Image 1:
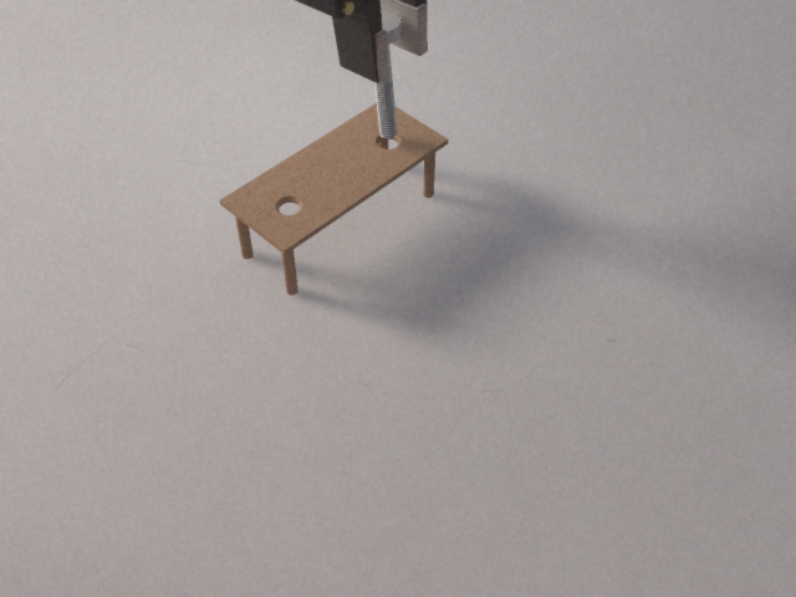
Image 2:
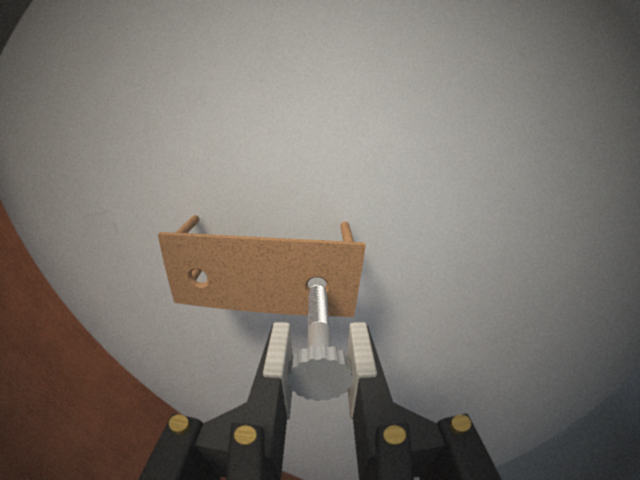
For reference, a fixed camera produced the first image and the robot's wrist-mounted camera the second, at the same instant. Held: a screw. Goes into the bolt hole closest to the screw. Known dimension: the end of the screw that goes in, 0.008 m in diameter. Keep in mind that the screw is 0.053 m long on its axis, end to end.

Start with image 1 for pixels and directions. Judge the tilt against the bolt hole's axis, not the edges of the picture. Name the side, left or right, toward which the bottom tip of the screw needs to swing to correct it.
left
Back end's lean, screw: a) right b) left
b
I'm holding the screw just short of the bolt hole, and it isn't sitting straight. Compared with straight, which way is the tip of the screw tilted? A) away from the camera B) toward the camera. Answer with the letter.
B
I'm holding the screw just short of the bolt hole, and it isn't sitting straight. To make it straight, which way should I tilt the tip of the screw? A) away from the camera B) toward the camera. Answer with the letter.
A
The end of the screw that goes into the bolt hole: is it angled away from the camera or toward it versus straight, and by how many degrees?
Toward the camera, 5°
